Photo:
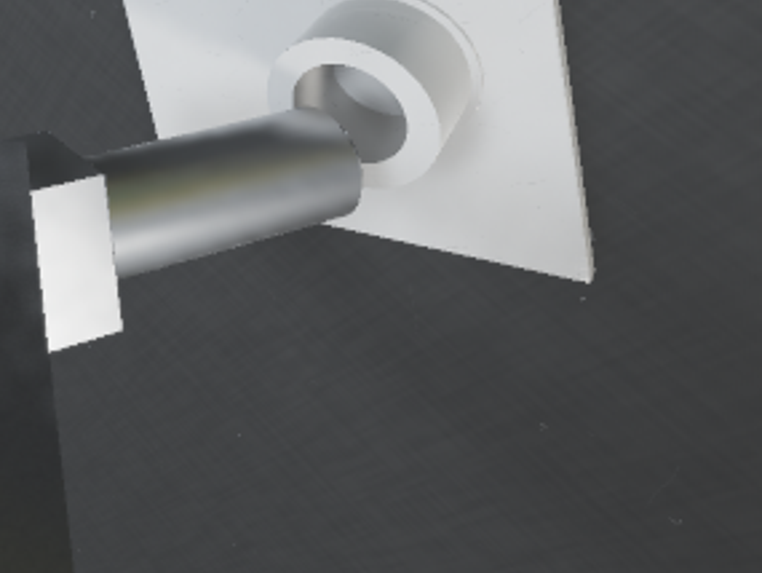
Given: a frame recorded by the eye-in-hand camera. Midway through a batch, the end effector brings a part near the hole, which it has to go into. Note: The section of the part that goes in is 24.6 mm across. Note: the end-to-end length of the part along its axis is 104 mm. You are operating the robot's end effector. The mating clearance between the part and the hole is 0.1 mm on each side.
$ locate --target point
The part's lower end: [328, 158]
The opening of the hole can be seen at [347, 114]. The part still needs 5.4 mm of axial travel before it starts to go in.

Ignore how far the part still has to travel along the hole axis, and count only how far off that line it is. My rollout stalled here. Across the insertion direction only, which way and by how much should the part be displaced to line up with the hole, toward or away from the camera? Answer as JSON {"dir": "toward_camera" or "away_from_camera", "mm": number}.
{"dir": "toward_camera", "mm": 9}
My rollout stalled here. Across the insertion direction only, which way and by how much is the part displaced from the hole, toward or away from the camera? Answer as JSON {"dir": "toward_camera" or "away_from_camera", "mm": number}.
{"dir": "away_from_camera", "mm": 9}
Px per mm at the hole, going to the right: 5.0
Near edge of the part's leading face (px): [345, 130]
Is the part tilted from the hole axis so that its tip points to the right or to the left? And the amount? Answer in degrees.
28.6 degrees right
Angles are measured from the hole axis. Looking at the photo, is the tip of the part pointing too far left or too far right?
It's pointing too far right.
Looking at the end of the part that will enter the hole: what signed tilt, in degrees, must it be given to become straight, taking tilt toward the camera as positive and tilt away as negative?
-9.6°
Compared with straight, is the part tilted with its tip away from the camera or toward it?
It's tilted with its tip toward the camera.
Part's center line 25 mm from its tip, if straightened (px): [280, 221]
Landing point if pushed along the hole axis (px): [337, 146]
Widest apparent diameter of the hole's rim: 124 px
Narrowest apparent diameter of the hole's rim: 88 px
